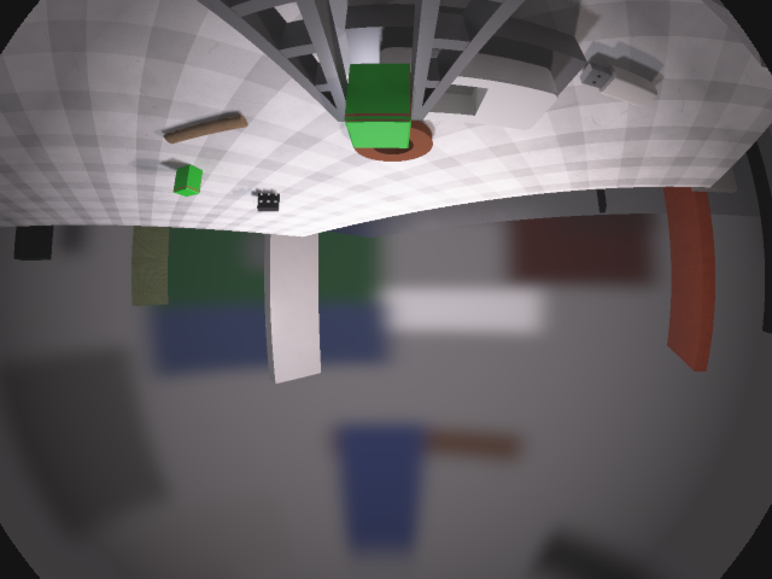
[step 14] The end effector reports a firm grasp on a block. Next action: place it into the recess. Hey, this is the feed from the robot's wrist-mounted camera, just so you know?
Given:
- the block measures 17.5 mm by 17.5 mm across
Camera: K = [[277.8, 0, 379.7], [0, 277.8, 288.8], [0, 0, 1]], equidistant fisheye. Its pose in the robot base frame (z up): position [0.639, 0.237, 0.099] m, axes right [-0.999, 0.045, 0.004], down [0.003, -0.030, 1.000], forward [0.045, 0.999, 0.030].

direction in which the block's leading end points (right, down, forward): [0.03, -1.00, -0.06]
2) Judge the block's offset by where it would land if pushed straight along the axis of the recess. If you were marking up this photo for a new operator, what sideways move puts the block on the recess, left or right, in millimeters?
Right, 25.6 mm
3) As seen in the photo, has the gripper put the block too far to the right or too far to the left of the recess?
It has put it too far to the left.
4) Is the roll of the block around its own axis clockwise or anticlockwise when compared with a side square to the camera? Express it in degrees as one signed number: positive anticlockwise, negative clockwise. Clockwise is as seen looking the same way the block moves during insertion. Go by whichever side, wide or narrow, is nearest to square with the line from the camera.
3.7
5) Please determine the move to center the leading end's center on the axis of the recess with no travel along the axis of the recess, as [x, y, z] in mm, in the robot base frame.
[-28.4, 17.6, 0.0]
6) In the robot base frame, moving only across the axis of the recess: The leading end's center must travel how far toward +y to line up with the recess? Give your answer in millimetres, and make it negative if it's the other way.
17.6
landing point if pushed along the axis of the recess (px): [381, 68]
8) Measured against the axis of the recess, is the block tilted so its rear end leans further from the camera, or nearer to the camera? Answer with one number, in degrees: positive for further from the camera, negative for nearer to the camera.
1.4
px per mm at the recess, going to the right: 2.6
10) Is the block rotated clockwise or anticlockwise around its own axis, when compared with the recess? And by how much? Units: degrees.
0.0°
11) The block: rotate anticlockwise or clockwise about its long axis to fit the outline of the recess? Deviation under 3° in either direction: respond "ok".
ok
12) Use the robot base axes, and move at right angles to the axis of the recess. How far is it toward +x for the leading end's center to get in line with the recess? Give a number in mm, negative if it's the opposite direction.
-28.4
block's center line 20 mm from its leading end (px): [379, 129]
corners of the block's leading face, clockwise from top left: [352, 64], [408, 63], [406, 93], [358, 93]
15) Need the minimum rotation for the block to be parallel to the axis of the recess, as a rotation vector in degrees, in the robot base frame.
[2, -2, 0]
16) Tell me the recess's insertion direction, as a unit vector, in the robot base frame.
[0.00, 0.00, -1.00]
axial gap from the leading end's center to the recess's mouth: 5.4 mm
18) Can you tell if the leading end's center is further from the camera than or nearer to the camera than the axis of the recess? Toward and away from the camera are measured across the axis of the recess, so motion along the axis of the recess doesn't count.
nearer
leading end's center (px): [381, 79]
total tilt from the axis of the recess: 2.6°
